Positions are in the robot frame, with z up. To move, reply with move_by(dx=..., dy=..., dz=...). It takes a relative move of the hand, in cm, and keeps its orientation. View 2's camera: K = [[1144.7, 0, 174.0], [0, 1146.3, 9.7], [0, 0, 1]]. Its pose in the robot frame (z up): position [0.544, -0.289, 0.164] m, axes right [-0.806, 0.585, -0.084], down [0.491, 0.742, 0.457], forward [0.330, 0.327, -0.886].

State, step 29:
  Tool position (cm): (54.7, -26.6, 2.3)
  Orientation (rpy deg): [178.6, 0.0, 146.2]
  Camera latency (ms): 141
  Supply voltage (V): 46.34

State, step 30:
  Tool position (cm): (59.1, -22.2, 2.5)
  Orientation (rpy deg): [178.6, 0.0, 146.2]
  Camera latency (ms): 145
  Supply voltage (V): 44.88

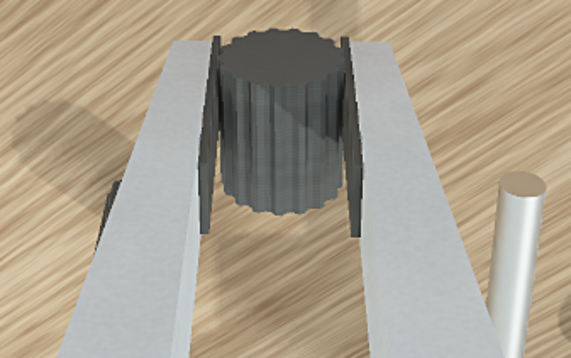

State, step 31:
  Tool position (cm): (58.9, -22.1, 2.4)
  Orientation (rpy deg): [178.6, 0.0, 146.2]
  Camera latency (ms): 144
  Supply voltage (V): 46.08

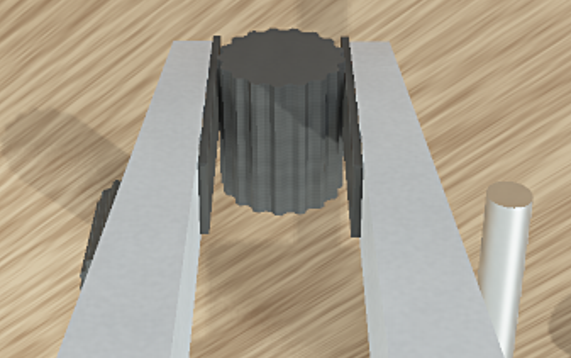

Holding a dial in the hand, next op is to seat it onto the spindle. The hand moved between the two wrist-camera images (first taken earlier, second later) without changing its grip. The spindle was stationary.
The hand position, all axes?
(58.9, -22.1, 2.4)
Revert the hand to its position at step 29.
move_by(dx=-4.2, dy=-4.5, dz=-0.1)
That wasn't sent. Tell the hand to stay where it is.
move_by(dx=0.0, dy=0.0, dz=0.0)
